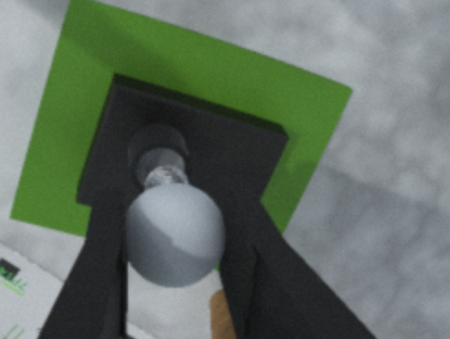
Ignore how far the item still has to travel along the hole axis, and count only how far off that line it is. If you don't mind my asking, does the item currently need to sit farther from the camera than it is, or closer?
closer
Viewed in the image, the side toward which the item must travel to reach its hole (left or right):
Left
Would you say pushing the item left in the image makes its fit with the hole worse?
No
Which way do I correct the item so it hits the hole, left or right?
left
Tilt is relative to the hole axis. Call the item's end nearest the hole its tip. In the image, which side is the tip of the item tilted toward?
Right
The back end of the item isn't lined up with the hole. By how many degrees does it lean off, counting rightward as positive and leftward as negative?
-2°
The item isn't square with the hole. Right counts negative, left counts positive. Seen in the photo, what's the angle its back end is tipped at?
2°
